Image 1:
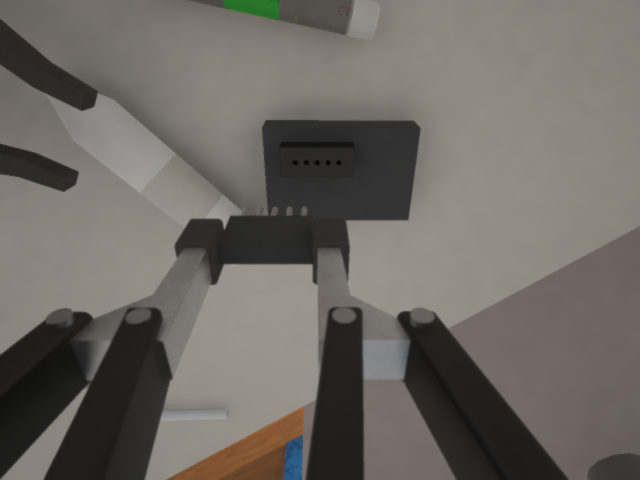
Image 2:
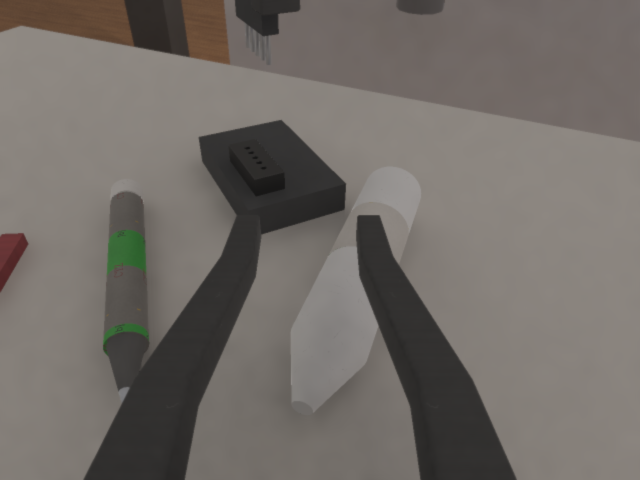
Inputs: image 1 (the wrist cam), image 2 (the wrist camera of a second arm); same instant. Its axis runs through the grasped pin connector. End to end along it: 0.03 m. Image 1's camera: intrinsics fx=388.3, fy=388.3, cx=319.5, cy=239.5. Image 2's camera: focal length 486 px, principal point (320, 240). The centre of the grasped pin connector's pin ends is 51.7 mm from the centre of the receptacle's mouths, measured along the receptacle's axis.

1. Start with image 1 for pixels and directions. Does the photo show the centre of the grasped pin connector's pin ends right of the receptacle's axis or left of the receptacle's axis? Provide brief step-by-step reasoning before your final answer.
Leading end at (275, 209), receptacle at (317, 163)
Gap along the axis ≈ 51.7 mm
Pushed straight in, it lands at (285, 161)
Its miss has a component of 31.8 px left
Scale that way ≈ 2.16 px/mm
Offset = 31.8 / 2.16 = 14.7 mm
Answer: left

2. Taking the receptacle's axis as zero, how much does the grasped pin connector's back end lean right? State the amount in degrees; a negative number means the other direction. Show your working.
Leading end at (275, 209)
30 mm back along its center line: (265, 255)
If it were straight, that would be at (265, 255)
The difference has a component of 0.0 px left
At about 3.57 px/mm, that's 0.0 / 3.57 = 0.0 mm
Its back end leans asin(0.0 / 30) = 0° that way
Answer: 0
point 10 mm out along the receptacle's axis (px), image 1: (317, 170)
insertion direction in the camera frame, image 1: [-0.01, -0.50, 0.87]
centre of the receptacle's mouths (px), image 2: (255, 157)
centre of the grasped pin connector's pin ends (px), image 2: (258, 55)
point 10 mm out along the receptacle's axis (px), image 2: (253, 138)
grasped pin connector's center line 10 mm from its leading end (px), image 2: (256, 27)
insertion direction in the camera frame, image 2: [-0.02, 0.77, 0.64]
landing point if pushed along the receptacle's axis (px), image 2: (265, 172)

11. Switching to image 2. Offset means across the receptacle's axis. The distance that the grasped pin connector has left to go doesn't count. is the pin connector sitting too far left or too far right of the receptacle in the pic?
too far right

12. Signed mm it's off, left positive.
-4.2 mm
